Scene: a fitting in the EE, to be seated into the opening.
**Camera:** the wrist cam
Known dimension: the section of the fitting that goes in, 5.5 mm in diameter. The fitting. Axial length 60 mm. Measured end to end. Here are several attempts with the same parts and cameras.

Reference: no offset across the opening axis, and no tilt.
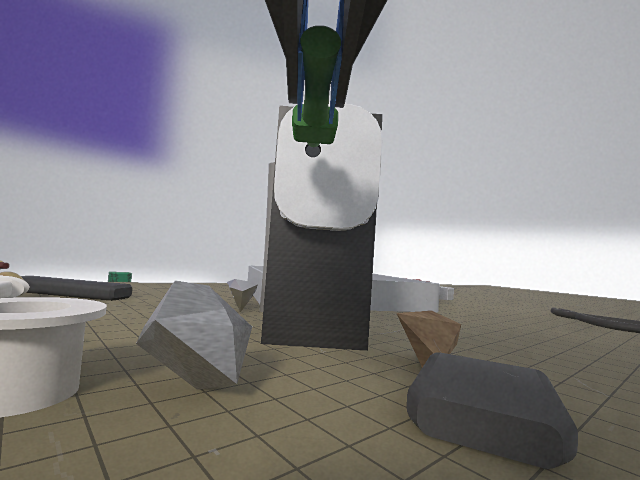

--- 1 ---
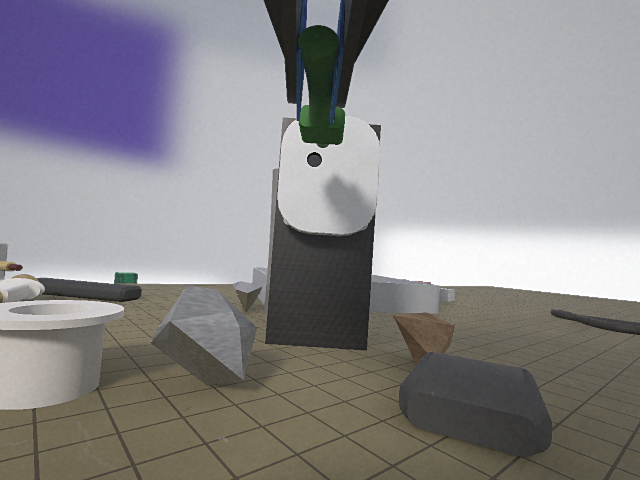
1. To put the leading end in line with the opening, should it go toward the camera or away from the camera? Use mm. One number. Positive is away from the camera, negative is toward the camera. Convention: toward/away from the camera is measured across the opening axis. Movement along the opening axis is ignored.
-1.8
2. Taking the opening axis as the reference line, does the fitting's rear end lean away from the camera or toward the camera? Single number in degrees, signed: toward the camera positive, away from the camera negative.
0
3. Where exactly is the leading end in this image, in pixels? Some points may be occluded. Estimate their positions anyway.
(322, 141)
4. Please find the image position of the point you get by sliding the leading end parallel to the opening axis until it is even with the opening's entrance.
(321, 156)
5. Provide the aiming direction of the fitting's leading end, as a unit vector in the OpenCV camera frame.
[0.03, 0.05, 1.00]
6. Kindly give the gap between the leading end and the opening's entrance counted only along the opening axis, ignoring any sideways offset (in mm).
19.1 mm
